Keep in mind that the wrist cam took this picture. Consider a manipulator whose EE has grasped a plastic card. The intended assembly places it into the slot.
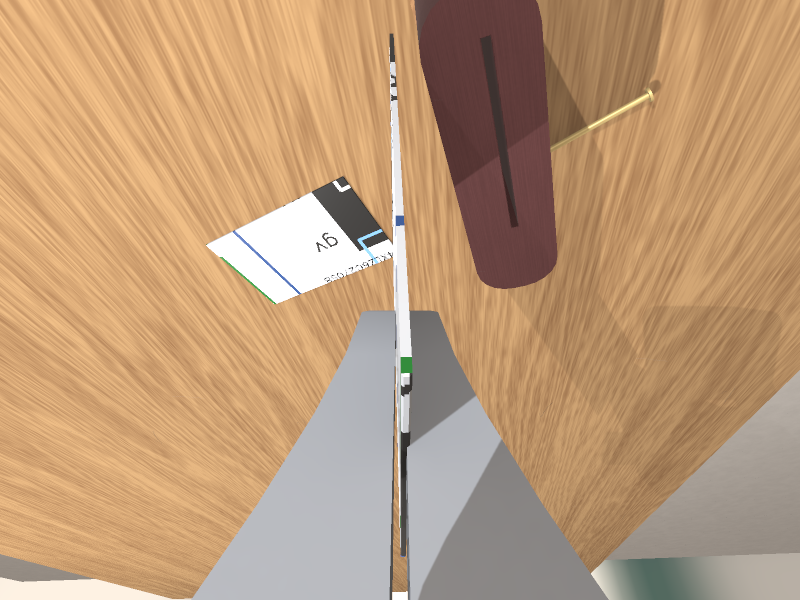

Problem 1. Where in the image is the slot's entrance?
[503, 148]

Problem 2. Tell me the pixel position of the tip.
[392, 152]

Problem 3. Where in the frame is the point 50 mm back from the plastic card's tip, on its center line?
[397, 289]

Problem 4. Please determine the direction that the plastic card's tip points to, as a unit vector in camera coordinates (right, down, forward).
[-0.03, -0.73, 0.69]

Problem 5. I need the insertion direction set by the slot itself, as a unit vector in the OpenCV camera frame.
[-0.01, -0.75, 0.66]

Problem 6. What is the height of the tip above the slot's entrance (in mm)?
2.4 mm

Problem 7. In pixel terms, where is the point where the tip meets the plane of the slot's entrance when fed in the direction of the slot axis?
[392, 147]

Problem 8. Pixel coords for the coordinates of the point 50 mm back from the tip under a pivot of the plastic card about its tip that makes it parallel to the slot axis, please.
[392, 297]

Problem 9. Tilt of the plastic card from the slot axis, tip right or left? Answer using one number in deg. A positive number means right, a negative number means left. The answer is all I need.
-2

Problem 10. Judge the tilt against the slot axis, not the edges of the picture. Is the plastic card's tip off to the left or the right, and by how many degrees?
The left, 2°

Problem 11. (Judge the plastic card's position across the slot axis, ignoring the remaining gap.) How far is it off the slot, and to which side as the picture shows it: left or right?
28.1 mm to the left

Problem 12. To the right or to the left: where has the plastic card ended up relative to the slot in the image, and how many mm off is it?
To the left, 28.1 mm

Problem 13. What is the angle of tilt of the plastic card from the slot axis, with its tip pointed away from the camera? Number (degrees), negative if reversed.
+2

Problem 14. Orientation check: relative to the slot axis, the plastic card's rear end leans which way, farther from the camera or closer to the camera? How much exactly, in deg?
Closer, 2°

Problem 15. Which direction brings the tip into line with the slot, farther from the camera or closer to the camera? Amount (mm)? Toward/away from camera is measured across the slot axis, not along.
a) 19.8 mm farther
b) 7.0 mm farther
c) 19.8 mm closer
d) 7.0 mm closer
b

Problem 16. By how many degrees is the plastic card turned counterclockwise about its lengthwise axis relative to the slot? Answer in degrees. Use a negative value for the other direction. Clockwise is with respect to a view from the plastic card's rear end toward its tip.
-18
